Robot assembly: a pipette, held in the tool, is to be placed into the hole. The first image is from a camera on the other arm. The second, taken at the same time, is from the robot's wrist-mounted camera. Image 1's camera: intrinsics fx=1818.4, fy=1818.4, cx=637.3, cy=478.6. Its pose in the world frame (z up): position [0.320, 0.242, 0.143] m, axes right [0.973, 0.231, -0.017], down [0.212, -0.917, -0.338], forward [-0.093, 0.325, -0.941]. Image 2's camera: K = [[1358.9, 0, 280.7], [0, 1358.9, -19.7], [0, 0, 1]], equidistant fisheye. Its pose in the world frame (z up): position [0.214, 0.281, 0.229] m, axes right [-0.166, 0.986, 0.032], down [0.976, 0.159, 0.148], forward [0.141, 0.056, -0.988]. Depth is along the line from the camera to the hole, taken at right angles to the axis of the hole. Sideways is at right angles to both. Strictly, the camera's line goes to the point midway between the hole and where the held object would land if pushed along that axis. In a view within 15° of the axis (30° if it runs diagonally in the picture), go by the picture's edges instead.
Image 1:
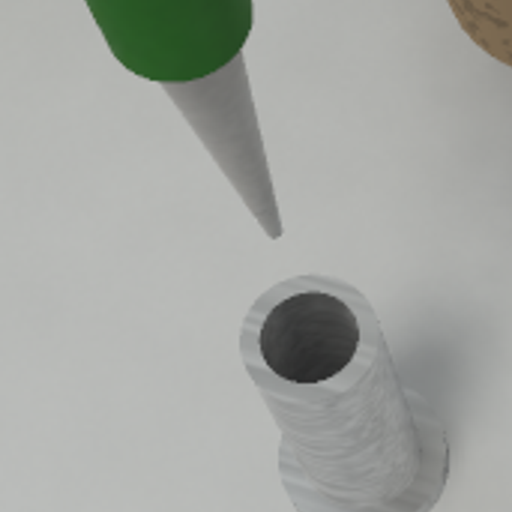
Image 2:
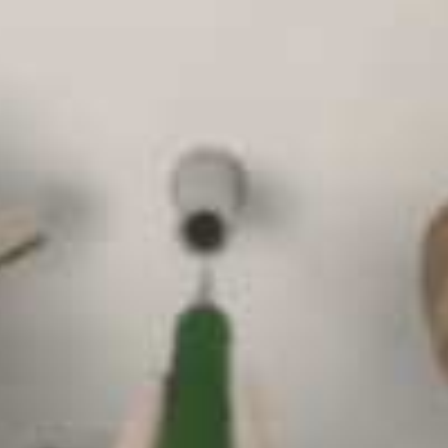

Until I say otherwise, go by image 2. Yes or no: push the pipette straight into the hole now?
Yes. It's lined up and straight, so push it straight in.
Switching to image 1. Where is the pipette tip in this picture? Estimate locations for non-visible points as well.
(274, 231)
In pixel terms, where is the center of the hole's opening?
(309, 337)
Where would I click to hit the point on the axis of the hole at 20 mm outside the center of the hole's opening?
(247, 200)
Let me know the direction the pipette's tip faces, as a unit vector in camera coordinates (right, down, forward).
[0.02, 0.34, 0.94]
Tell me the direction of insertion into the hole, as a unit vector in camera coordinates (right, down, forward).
[0.02, 0.34, 0.94]
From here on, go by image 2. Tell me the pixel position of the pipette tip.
(206, 268)
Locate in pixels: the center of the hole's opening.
(205, 231)
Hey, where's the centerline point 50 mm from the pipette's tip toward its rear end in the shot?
(197, 421)
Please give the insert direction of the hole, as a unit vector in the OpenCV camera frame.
[-0.03, -0.15, 0.99]
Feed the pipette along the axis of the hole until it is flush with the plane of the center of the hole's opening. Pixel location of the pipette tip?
(208, 234)
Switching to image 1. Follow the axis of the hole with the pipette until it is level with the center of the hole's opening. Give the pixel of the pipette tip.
(318, 331)
